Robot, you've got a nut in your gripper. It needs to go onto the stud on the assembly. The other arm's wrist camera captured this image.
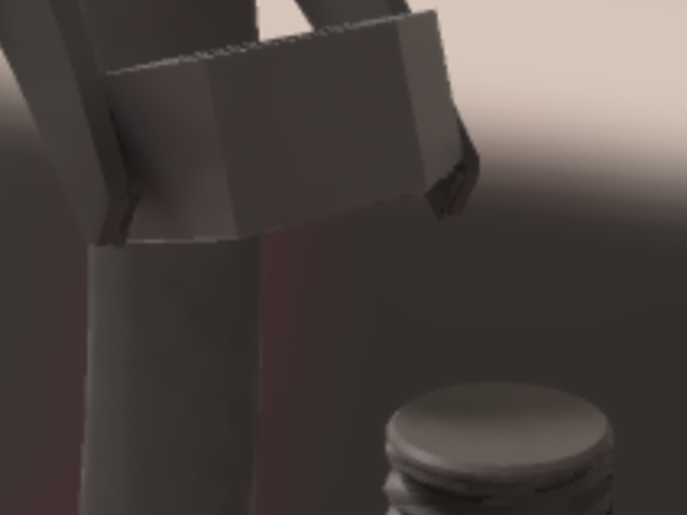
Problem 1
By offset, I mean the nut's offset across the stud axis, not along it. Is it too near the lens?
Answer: No
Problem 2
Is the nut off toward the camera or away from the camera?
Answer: away from the camera
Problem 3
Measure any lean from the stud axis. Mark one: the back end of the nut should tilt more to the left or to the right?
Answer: right
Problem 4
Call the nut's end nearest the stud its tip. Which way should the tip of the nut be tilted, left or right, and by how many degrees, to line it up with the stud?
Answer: Left, 12 degrees
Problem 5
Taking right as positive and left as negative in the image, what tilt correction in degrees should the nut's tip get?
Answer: -12°
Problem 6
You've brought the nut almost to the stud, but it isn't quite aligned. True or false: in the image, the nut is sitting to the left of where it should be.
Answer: True
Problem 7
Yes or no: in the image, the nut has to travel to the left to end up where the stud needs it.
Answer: No
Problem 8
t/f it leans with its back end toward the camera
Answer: false
